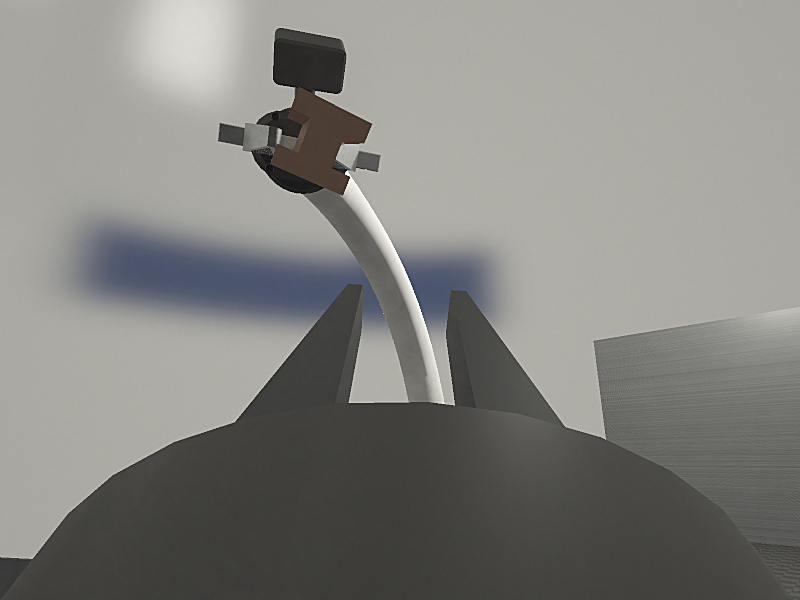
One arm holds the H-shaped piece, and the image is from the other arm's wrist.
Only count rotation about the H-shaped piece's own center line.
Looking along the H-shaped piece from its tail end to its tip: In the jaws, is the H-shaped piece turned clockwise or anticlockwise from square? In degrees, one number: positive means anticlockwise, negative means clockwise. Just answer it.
+13.7

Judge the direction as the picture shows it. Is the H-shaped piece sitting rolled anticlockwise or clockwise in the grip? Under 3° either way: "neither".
Clockwise

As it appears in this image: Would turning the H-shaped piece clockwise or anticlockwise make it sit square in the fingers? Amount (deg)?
Anticlockwise, 13.7°
